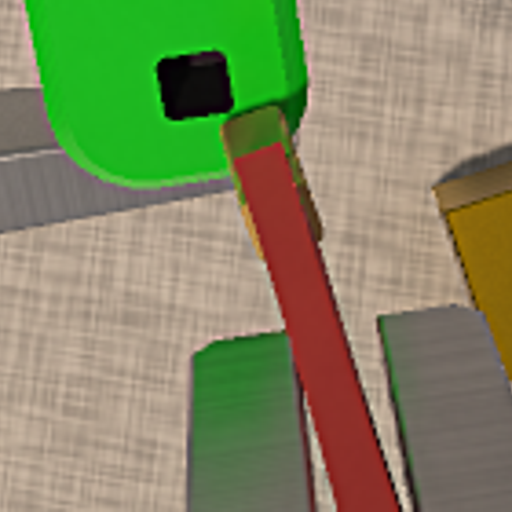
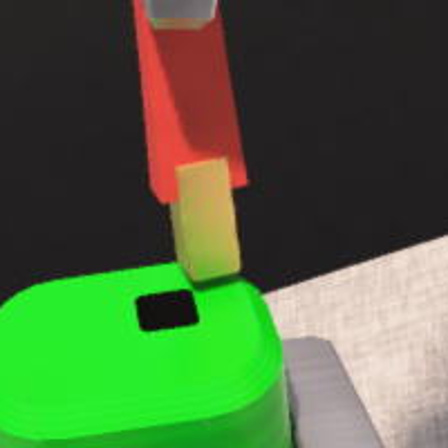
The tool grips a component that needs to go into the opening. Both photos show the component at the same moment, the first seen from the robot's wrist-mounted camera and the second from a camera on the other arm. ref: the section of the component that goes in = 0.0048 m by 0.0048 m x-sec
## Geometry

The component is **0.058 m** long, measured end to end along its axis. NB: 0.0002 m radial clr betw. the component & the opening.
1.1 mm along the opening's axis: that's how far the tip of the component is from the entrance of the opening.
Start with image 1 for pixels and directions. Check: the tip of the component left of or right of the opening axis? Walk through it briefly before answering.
Tip at [257, 139], opening at [195, 85]
Gap along the axis ≈ 1.1 mm
Pushed straight in, it lands at [256, 131]
Its miss has a component of 57.4 px right
Scale that way ≈ 13.63 px/mm
Offset = 57.4 / 13.63 = 4.2 mm
So: Right
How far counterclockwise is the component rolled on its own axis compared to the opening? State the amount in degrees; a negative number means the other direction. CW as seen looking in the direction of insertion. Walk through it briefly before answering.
Across its tip, its midline runs from [226, 151] to [288, 128]
Matched to the opening, that would run from [225, 146] to [289, 133]
So it's rolled about 10° counterclockwise
So: 10
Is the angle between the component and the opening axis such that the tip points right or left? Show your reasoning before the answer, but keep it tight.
Tip at [257, 139]
30 mm back along its center line: [343, 420]
If it were straight, that would be at [290, 429]
The difference has a component of 54.1 px right
At about 17.82 px/mm, that's 54.1 / 17.82 = 3.0 mm
Its back end leans asin(3.0 / 30) = 6° that way, so its tip points left
So: Left
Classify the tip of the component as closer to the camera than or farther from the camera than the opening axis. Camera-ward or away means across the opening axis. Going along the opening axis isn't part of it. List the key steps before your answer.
Image 1: tip at [257, 139], opening at [195, 85]
Image 2: tip at [208, 265], opening at [166, 309]
Let g be the gap along the axis, d the offset away from image 1's camera, and s the offset to the right in image 1
s ≈ 4.2 mm
In image 1 it looks 4.1 mm out along the axis: 0.49 g + 0.87 d - 0.03 s = 4.1
In image 2 it looks 3.3 mm out along the axis: 0.81 g - 0.02 d + 0.59 s = 3.3
Solving: g = 1.1 mm, d = 4.2 mm
So: Farther
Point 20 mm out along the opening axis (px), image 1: [203, 251]
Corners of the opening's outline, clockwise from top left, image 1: [153, 59], [224, 48], [235, 111], [165, 122]
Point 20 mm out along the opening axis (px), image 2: [138, 99]
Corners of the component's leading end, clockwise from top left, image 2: [175, 259], [224, 247], [243, 271], [192, 284]
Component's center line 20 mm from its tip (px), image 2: [181, 52]
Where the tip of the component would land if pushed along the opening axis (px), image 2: [210, 276]
